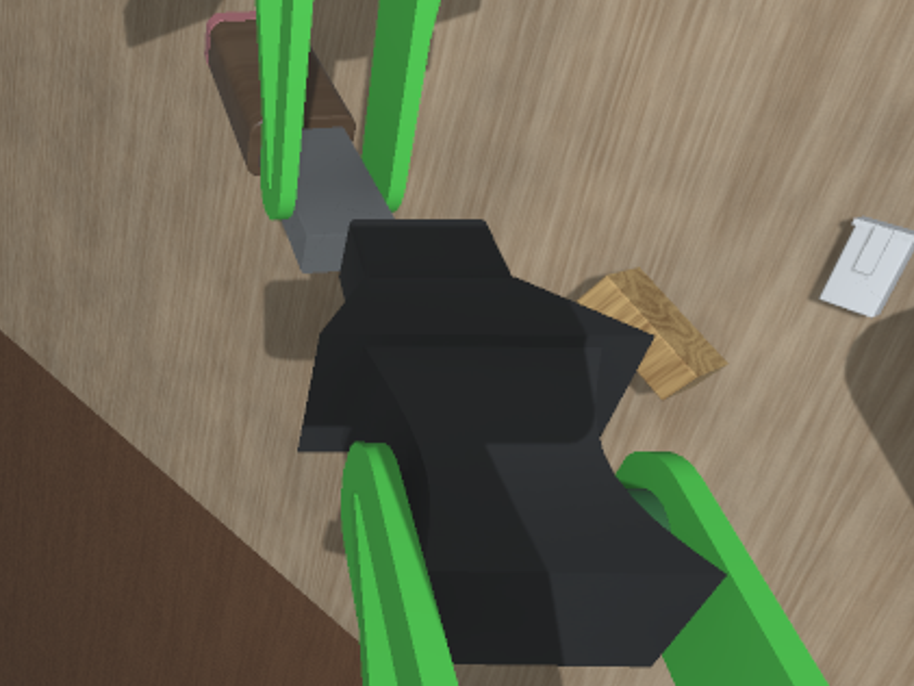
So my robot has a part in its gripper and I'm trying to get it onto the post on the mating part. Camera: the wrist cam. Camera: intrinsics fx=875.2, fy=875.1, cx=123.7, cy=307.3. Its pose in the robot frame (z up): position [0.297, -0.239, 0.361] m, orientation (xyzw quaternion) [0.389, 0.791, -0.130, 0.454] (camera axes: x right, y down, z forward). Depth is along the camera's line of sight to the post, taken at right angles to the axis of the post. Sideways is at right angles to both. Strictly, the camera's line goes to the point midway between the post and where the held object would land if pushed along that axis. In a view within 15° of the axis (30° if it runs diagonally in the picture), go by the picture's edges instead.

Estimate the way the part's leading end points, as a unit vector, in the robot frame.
[-0.04, -0.85, -0.53]

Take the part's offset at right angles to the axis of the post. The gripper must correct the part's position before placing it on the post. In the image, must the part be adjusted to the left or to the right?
To the left

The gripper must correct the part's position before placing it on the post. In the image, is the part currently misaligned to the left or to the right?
To the right

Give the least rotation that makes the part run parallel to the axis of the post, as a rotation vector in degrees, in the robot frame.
[-7, -1, 2]

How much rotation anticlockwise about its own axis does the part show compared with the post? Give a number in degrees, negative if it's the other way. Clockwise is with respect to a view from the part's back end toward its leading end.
0.4

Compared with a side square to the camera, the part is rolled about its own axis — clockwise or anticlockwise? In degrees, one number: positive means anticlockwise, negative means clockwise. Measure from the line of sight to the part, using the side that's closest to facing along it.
-26.1

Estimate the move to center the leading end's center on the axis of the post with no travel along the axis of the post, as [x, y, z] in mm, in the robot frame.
[15.6, 0.0, 0.1]

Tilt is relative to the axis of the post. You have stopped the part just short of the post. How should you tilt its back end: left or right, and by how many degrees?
Right, 6.0°

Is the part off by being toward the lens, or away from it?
Toward the lens, 10.5 mm.
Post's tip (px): (351, 251)
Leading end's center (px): (410, 250)
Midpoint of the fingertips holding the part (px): (495, 463)
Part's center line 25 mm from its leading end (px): (439, 330)
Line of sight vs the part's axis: 40.9°
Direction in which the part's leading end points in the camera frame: [0.02, -0.67, 0.75]

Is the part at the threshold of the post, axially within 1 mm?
No
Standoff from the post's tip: 19.0 mm
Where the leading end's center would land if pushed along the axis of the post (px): (381, 199)
